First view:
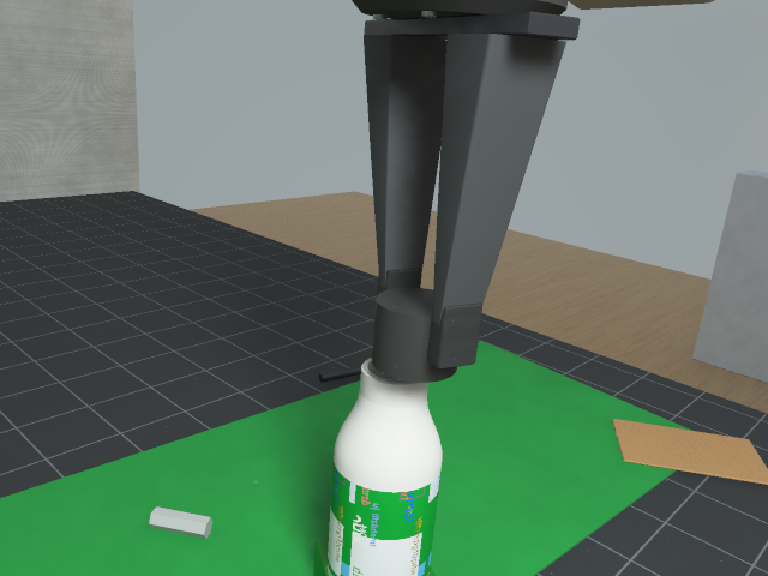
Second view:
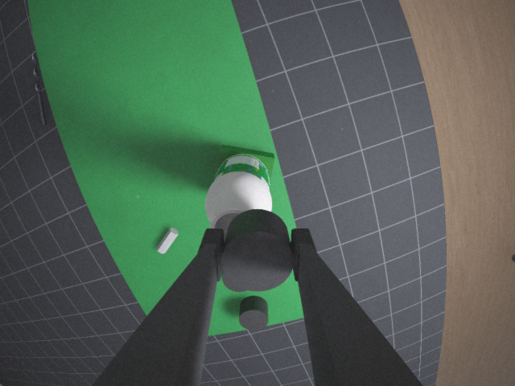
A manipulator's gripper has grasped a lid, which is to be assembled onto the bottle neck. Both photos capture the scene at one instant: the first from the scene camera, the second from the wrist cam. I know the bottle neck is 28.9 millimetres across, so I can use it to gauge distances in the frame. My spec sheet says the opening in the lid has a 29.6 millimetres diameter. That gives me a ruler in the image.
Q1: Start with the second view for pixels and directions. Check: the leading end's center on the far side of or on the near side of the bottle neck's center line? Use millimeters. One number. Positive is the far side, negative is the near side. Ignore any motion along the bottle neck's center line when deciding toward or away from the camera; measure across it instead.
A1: -2
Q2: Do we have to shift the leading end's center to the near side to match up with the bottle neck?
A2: No
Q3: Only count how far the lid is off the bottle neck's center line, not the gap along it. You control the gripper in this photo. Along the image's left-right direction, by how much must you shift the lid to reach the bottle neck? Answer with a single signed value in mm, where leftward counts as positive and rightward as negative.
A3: +13 mm
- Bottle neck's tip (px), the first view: x=395, y=368
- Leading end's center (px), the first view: x=414, y=363
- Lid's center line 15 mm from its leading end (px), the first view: x=417, y=328
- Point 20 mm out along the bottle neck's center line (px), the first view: x=399, y=323
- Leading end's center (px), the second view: x=257, y=237
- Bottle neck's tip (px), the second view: x=234, y=231
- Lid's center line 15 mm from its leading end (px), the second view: x=257, y=251
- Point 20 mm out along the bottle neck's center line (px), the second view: x=231, y=249
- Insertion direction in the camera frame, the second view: [0.00, -0.34, 0.94]
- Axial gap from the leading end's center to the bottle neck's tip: 8 mm
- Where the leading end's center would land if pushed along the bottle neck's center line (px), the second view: x=257, y=230
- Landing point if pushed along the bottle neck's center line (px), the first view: x=412, y=381
